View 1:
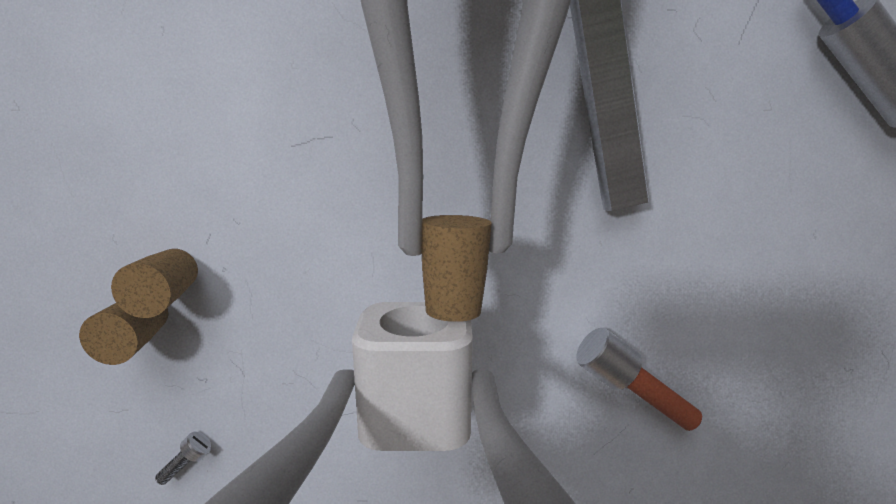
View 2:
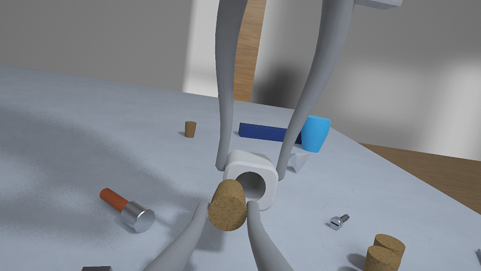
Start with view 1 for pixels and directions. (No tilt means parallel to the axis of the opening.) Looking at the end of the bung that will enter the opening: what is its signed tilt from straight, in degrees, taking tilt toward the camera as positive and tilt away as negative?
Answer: 4°
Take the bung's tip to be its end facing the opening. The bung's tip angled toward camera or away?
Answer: toward
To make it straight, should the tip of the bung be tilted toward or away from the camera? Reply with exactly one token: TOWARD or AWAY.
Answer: AWAY
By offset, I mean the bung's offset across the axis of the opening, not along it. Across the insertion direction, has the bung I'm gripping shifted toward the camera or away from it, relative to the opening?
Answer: It has shifted away from the camera.
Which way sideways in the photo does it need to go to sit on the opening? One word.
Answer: left
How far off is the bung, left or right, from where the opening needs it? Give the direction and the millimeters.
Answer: 9.4 mm right
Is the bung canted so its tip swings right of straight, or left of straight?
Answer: Left
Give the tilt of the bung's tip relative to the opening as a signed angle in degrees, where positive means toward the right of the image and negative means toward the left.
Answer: -2°
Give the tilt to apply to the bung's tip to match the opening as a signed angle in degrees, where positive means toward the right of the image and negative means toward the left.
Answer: +2°
